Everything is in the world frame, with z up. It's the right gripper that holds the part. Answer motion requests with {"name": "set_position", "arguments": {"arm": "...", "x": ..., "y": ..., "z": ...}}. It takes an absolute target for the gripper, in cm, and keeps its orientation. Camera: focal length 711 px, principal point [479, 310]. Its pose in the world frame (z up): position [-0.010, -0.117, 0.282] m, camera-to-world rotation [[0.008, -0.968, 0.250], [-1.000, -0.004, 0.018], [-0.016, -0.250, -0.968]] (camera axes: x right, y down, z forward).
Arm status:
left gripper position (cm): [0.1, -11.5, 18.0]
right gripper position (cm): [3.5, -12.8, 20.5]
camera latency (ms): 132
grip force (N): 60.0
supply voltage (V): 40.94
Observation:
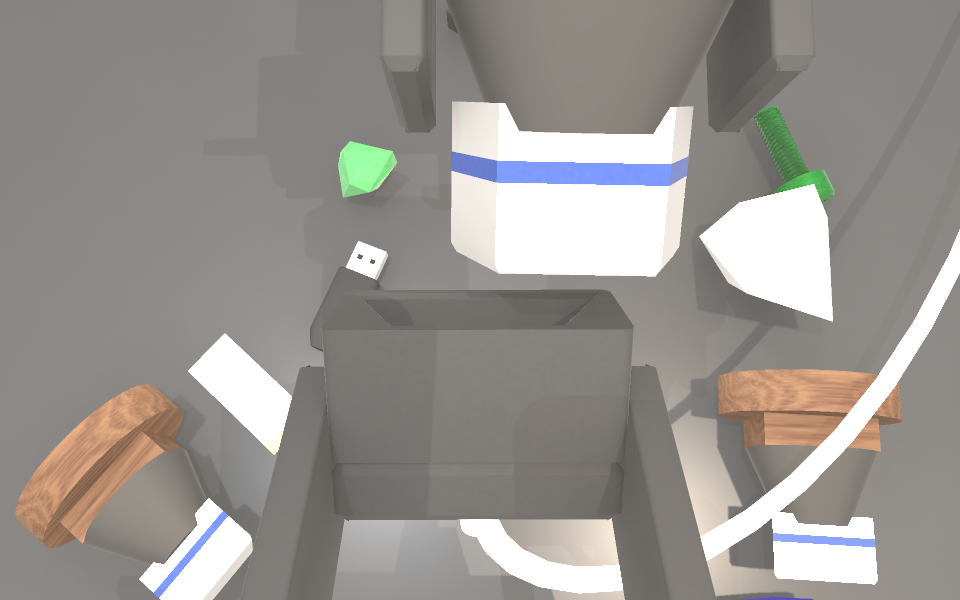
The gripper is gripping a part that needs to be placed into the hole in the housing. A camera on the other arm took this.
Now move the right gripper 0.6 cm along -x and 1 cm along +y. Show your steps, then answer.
Now at [3.5, -12.8, 20.5]
Move by [-0.6, 1.0, 0.0]
x: 3.5 - 0.6 = 2.9
y: -12.8 + 1.0 = -11.8
z: 20.5 + 0.0 = 20.5
So: {"name": "set_position", "arguments": {"arm": "right", "x": 2.9, "y": -11.8, "z": 20.5}}
